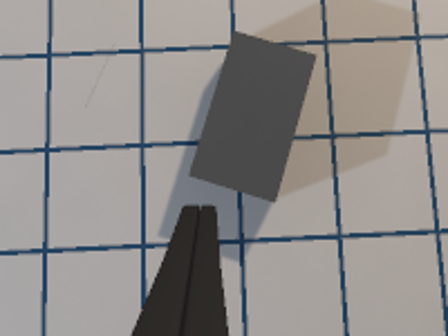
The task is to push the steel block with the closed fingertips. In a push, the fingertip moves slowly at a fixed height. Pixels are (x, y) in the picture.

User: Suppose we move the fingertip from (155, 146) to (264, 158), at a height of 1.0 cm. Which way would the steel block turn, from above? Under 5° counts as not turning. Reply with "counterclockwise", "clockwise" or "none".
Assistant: counterclockwise
